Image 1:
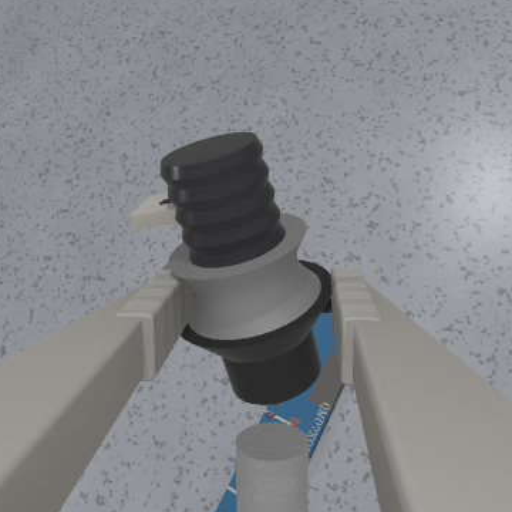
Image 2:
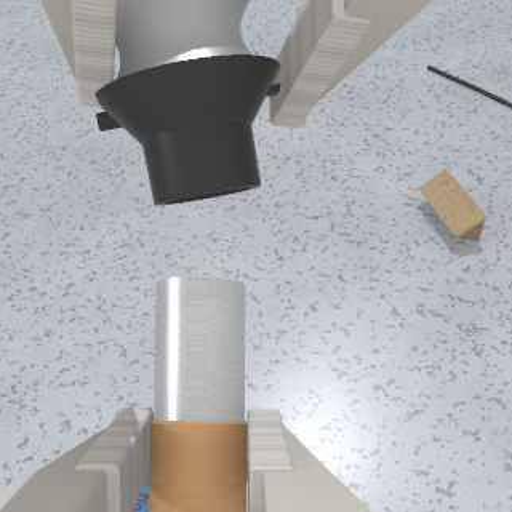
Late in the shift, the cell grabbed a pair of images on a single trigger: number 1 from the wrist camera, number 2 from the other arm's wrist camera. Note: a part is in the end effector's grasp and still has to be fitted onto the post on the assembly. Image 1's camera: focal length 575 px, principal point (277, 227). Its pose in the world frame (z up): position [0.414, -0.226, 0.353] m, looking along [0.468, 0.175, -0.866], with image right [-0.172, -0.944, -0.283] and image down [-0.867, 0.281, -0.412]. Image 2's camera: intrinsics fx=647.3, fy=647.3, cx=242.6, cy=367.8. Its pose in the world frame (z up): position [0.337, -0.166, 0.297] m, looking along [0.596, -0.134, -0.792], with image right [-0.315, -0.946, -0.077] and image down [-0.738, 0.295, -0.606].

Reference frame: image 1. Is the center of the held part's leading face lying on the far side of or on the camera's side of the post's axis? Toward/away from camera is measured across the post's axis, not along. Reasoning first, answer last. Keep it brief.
Image 1: leading end at (276, 373), post at (272, 440)
Image 2: leading end at (207, 195), post at (200, 285)
Let g be the gap along the axis, d the offset away from image 1's camera, and s the offset to the right in image 1
s ≈ 1.0 mm
In image 1 it looks 16.2 mm out along the axis: 0.87 g + 0.5 d = 16.2
In image 2 it looks 19.5 mm out along the axis: 0.98 g - 0.19 d - 0.04 s = 19.5
Solving: g = 19.6 mm, d = -1.7 mm
Answer: camera's side
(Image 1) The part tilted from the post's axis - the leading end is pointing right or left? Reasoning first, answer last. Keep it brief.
Leading end at (276, 373)
50 mm back along its center line: (223, 197)
If it were straight, that would be at (277, 180)
The difference has a component of 52.2 px left
At about 4.25 px/mm, that's 52.2 / 4.25 = 12.3 mm
Its back end leans asin(12.3 / 50) = 14° that way, so its leading end points right
Answer: right
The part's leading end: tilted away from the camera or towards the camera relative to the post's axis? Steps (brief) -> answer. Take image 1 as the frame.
If it were straight, the part would be seen about 66° from end-on
It's seen about 54° from end-on
Its back end leans 66 - 54 = 12° towards the camera, so its leading end points away from the camera
Answer: away
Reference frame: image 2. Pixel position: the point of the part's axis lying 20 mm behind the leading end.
(190, 99)
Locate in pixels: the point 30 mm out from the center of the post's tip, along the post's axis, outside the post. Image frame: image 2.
(202, 151)
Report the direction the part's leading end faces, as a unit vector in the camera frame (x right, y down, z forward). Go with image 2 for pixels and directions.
[0.18, 0.96, 0.21]
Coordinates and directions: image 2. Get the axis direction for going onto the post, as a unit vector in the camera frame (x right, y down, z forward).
[-0.01, 1.00, -0.07]
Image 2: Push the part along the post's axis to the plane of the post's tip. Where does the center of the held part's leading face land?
(207, 284)
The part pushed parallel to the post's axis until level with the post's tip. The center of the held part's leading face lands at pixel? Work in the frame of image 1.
(276, 443)
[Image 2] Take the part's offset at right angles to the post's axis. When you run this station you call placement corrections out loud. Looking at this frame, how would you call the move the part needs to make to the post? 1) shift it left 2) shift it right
1
